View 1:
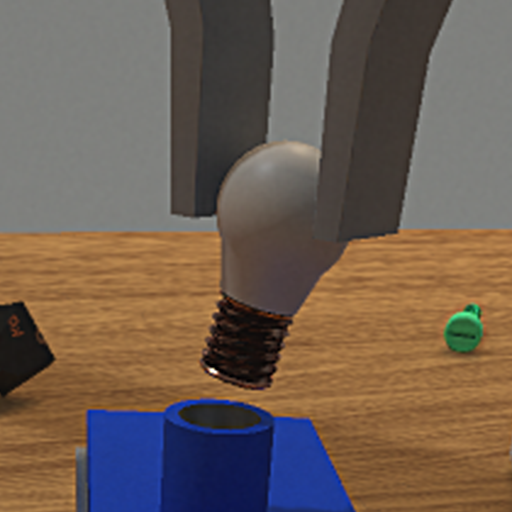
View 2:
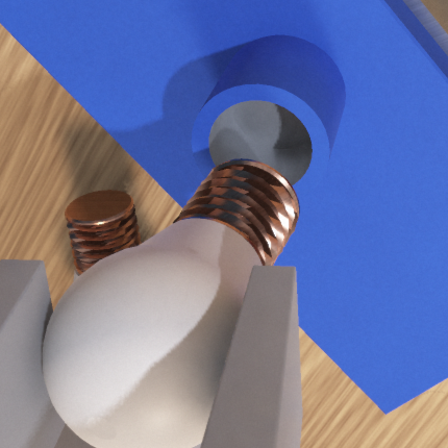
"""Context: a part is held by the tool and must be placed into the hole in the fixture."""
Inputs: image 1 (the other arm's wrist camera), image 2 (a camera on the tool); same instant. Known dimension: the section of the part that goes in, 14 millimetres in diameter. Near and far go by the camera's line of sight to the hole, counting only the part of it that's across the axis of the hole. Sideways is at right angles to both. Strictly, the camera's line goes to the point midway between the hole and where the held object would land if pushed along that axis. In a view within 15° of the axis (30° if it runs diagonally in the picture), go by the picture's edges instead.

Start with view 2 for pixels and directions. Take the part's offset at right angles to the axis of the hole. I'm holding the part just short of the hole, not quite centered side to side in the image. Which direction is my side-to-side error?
Rightward.

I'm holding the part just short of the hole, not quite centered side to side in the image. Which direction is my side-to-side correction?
Leftward.

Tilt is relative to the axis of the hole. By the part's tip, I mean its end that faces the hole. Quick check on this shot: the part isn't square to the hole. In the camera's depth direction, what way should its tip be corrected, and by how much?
Away from the camera, 10.8°

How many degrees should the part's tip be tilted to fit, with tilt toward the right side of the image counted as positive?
-7.7°

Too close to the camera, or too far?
Too far.

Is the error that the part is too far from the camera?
Yes
